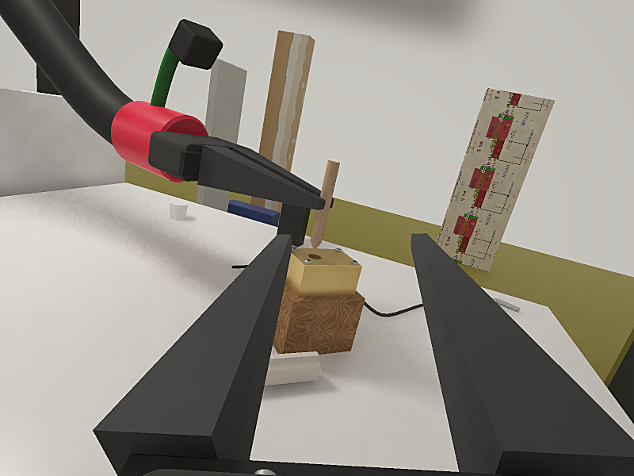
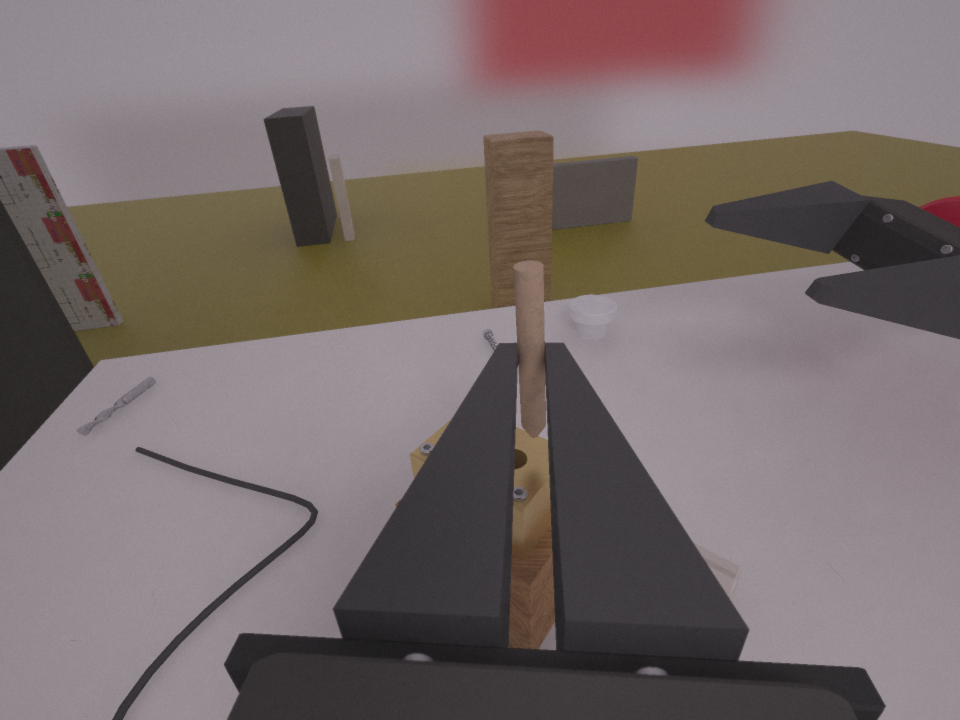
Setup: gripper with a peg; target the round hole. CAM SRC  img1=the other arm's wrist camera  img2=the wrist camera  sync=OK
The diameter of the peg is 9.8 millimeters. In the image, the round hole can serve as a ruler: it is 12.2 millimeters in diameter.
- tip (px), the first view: (314, 247)
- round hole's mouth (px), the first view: (314, 256)
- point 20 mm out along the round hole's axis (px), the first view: (319, 235)
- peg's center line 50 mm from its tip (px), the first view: (327, 189)
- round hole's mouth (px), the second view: (512, 458)
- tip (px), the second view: (534, 435)
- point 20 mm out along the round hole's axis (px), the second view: (511, 421)
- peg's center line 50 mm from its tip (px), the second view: (530, 326)
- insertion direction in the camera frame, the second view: [0.06, 0.85, 0.53]
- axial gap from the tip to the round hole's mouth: 11 mm
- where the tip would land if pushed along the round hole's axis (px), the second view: (534, 454)
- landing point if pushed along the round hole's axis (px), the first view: (311, 259)

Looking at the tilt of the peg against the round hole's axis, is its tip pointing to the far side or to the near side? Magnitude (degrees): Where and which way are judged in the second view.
far side, 0.5°

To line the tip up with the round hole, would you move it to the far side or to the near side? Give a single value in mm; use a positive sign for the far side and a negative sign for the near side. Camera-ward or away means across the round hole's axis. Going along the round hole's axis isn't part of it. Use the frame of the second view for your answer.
-2
